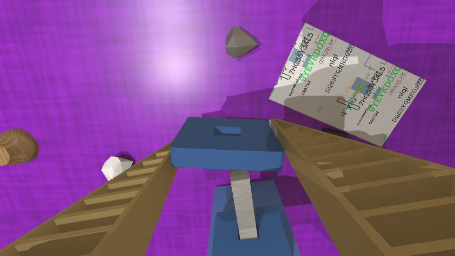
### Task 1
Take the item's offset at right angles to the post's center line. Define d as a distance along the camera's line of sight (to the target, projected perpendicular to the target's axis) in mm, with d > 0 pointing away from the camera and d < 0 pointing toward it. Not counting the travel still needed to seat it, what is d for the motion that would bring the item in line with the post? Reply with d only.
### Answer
15

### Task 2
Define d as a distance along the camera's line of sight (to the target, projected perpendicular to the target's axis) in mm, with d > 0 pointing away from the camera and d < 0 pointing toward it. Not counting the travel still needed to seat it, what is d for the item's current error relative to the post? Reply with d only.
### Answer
-15

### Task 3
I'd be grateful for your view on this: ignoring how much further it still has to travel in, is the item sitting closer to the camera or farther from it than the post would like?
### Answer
closer

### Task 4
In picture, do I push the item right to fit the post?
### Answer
Yes

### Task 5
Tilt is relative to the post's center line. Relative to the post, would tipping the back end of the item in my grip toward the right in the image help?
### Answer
No

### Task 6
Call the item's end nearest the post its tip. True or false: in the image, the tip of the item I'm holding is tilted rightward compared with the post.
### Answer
False

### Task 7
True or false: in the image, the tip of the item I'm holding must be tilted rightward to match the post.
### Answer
True
